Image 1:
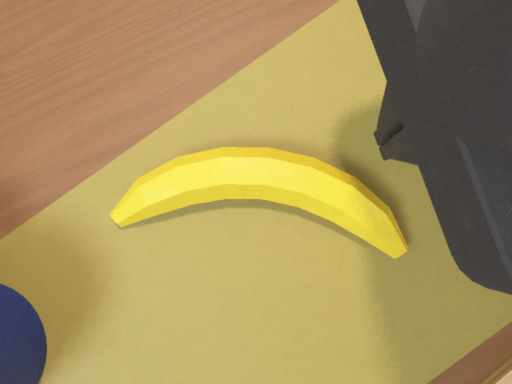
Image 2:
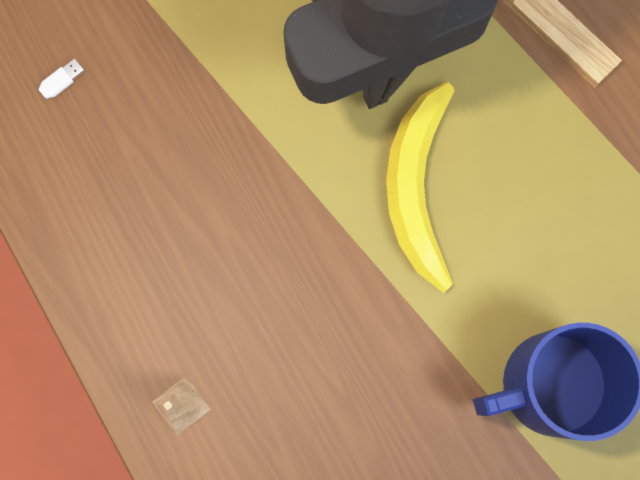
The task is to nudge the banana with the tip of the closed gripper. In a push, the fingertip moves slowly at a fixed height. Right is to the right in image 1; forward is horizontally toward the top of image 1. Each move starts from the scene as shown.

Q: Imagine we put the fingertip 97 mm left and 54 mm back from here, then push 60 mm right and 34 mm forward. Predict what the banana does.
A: It slides, and turns counterclockwise by about 15° (seen from above).

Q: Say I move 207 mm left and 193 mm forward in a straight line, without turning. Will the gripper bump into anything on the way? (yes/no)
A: no

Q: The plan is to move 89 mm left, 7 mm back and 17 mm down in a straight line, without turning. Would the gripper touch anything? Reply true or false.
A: true

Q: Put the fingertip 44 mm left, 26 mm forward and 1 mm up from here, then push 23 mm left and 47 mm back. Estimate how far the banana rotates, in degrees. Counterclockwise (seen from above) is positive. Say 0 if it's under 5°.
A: 0

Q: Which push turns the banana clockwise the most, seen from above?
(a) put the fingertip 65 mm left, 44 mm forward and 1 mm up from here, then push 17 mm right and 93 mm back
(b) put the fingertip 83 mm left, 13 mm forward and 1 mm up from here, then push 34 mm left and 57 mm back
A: (a)
